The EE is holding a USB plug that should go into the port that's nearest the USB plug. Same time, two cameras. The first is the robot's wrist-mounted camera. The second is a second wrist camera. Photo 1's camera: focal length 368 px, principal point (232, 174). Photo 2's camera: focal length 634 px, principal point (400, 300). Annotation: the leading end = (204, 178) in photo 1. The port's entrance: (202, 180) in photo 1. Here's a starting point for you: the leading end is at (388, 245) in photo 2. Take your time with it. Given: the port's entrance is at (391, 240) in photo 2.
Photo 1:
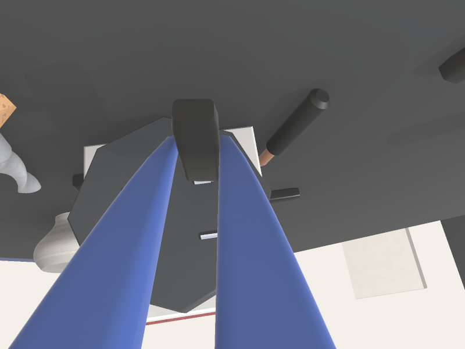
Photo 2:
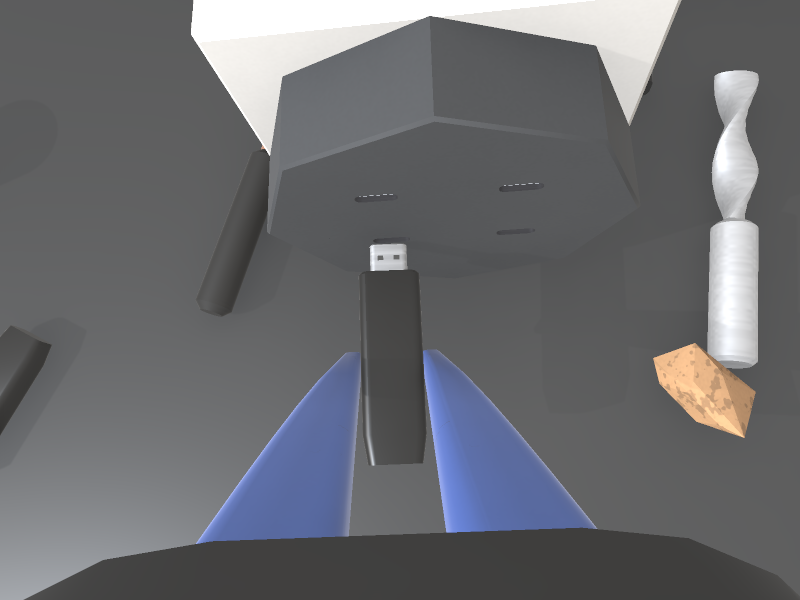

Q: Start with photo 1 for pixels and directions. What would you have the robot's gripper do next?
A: Swing the USB plug's back end 3 deg closer to the camera, pivoting on its leading end. Twist it 8 deg counterclockwise, as seen from its back end. Move the USB plug 0.9 mm left. Then slide it straight in.

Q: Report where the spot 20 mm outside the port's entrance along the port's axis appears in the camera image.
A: (199, 160)

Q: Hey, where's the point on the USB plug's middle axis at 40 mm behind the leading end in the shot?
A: (195, 125)

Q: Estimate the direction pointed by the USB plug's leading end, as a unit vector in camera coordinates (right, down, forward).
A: [0.00, 0.41, 0.91]

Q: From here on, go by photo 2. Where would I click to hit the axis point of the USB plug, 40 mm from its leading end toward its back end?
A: (394, 425)

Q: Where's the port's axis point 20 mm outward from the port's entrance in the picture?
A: (393, 325)

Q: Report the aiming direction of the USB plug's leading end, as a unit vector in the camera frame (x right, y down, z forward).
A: [-0.04, -0.97, 0.23]

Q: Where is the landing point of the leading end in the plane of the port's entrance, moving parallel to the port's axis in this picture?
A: (387, 240)

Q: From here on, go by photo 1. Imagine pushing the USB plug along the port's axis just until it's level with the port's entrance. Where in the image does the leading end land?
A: (204, 179)

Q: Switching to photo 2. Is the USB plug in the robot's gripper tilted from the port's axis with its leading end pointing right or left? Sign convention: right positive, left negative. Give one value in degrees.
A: -1

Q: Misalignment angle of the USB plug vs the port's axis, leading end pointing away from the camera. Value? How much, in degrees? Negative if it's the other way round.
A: -3

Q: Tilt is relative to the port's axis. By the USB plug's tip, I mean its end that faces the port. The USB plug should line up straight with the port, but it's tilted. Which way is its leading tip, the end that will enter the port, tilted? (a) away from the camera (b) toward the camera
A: b
